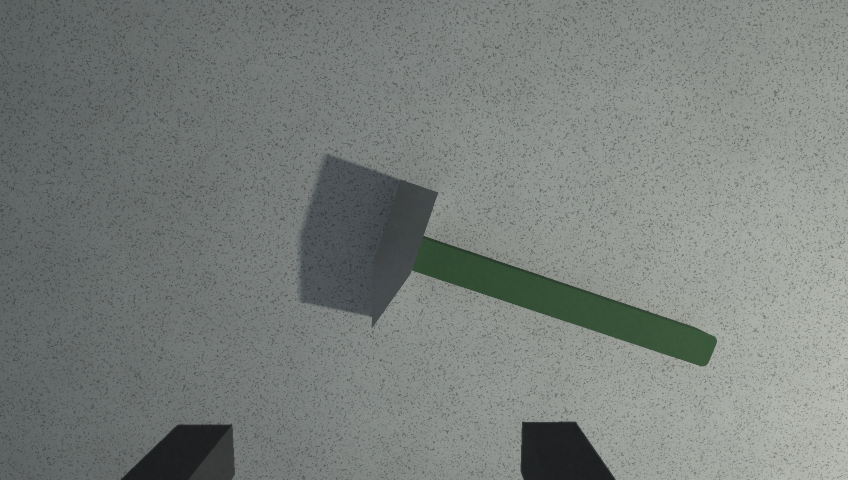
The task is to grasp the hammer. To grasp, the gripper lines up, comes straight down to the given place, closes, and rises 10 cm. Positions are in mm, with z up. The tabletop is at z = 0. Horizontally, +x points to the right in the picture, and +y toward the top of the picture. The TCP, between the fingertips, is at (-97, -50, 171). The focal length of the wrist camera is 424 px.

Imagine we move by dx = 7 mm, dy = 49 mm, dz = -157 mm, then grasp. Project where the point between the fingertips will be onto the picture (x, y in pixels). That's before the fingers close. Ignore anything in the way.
(412, 217)

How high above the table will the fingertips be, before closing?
14 mm

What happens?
It's held firmly, and lifts cleanly.

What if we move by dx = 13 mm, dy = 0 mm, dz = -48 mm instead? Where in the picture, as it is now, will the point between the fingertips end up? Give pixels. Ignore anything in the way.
(424, 369)

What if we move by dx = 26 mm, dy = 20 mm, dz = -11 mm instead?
(473, 351)
